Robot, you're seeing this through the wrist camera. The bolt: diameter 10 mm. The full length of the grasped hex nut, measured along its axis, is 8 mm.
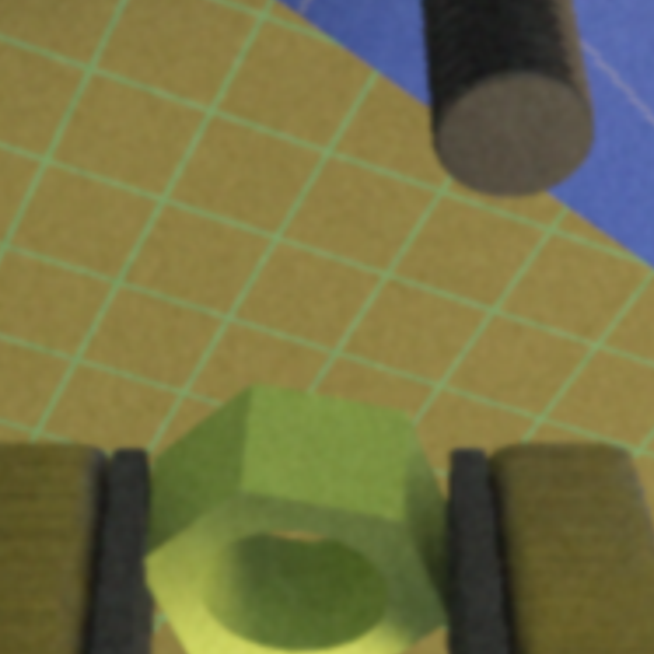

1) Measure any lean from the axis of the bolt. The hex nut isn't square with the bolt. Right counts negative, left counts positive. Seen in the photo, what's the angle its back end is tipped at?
4°
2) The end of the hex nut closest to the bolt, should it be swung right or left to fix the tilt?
It should be swung left.
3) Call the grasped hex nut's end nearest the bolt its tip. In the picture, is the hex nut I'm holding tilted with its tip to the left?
No
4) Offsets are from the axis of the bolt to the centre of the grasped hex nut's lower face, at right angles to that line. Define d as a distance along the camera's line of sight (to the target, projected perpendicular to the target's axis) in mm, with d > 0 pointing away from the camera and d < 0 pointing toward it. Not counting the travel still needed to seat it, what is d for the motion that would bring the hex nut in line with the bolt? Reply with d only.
-17.6
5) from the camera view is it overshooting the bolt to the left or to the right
to the left
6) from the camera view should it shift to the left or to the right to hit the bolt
to the right
